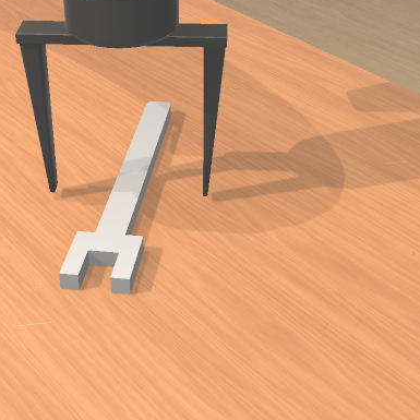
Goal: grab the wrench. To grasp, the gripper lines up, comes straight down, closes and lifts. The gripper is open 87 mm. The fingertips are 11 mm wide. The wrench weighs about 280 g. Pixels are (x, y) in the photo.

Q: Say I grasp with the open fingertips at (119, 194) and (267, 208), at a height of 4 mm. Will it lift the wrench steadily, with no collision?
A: No.
